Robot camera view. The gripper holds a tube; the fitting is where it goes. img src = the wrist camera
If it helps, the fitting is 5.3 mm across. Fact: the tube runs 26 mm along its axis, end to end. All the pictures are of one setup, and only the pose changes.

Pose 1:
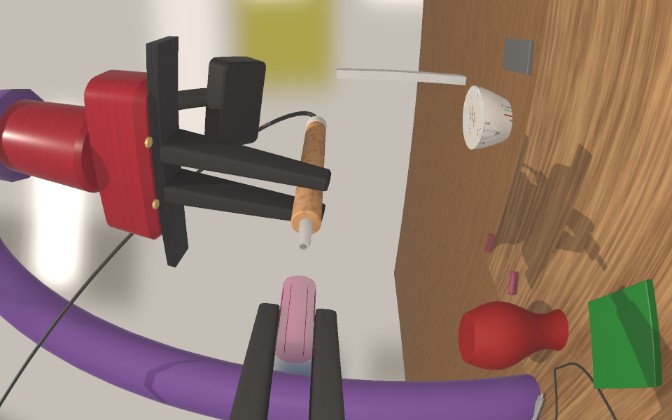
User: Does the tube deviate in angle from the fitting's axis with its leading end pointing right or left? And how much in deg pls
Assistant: 0°

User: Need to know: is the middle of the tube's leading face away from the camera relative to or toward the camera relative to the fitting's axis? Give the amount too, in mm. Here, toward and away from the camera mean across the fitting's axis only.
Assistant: 0 mm

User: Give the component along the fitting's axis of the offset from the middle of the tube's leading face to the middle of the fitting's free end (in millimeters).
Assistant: 20

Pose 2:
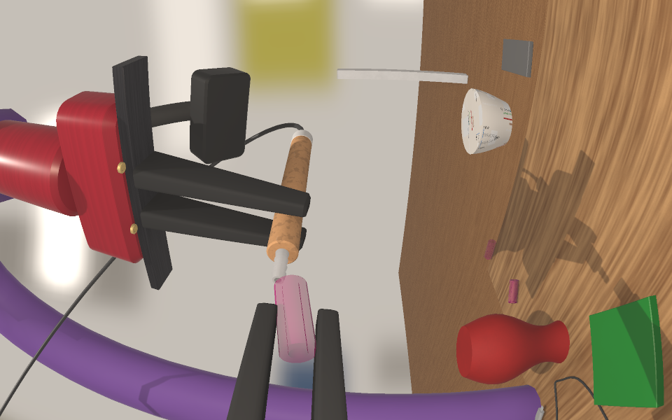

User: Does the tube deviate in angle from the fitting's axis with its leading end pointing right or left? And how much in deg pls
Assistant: 10° left

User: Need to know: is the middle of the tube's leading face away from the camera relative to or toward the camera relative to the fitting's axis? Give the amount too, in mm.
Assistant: 5 mm toward

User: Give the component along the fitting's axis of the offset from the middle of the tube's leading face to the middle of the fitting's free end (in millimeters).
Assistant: 6

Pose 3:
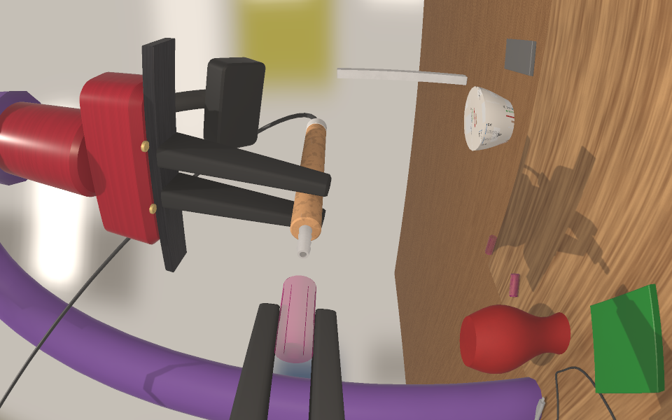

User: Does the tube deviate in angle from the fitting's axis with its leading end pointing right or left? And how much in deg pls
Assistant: 0°

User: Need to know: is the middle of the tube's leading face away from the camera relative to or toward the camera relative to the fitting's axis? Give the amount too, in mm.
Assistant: 0 mm

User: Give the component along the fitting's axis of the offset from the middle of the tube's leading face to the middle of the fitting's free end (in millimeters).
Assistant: 16

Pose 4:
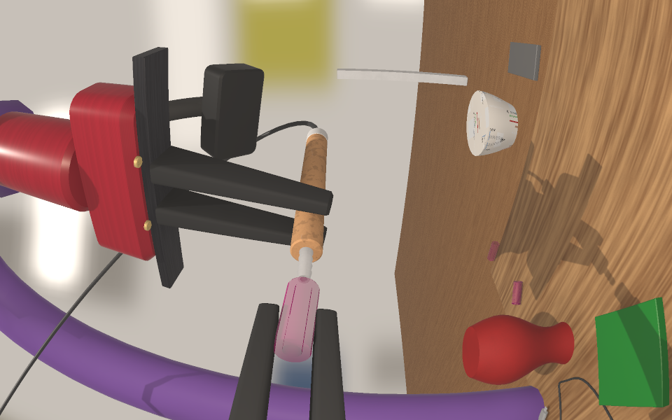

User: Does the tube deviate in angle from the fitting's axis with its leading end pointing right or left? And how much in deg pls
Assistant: 4° right

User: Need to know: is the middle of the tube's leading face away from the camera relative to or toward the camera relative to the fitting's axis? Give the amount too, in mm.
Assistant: 1 mm toward

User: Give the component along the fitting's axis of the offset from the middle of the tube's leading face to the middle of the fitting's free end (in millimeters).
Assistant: 6

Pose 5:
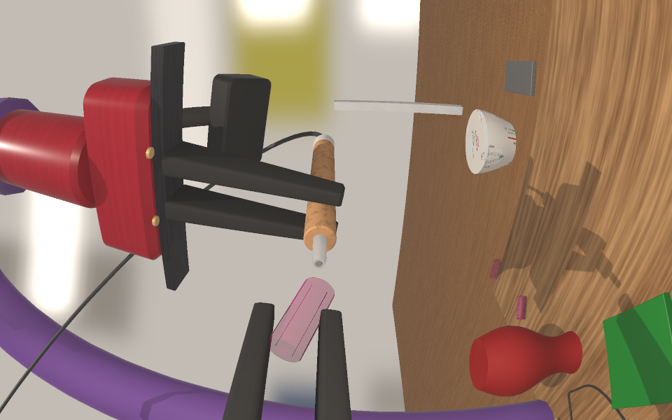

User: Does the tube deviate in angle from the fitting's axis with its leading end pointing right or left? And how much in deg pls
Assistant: 21° right

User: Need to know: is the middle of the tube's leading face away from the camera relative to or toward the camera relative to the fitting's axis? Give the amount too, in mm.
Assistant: 4 mm away

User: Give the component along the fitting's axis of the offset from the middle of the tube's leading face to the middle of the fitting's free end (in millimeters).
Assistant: 8

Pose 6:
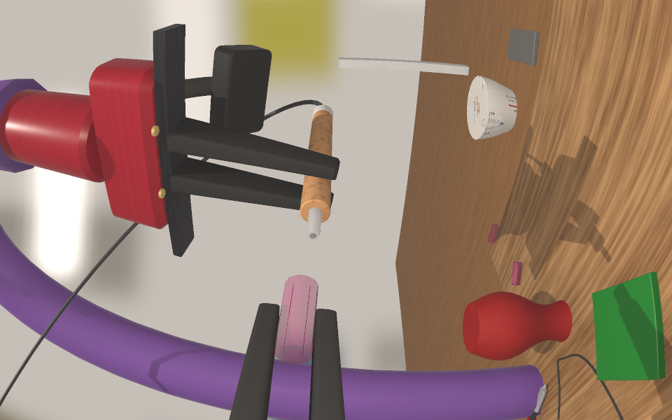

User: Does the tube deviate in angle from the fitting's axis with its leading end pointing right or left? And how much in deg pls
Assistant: 2° right

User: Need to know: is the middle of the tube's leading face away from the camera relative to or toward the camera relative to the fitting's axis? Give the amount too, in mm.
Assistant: 3 mm away

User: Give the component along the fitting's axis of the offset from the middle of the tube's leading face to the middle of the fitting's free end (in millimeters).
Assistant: 22

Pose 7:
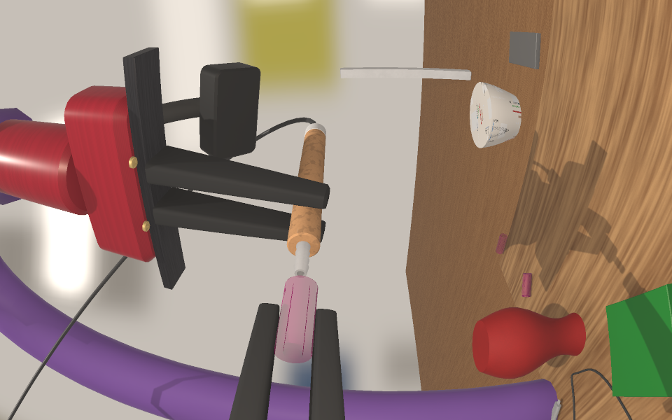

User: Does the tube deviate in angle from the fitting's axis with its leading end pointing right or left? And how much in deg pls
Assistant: 2° right

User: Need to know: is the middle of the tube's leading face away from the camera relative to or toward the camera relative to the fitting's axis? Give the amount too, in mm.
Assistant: 1 mm away

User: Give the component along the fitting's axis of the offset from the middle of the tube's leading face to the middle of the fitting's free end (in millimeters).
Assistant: 5

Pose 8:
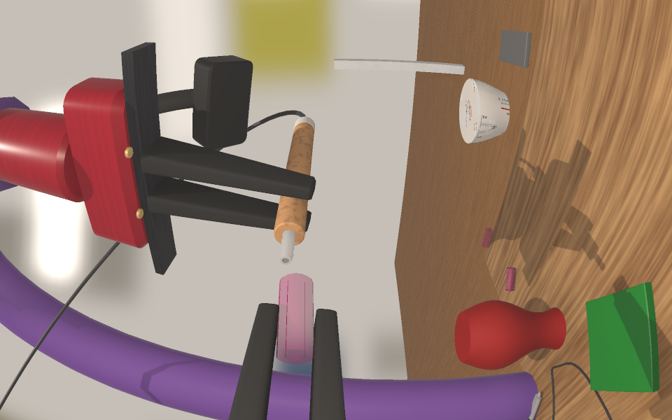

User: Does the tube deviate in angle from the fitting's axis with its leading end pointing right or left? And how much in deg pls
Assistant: 3° left

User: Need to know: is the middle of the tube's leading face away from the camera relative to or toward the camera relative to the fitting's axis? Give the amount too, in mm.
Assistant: 4 mm toward

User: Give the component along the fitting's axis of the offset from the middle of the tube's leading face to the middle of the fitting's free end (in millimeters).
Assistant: 13
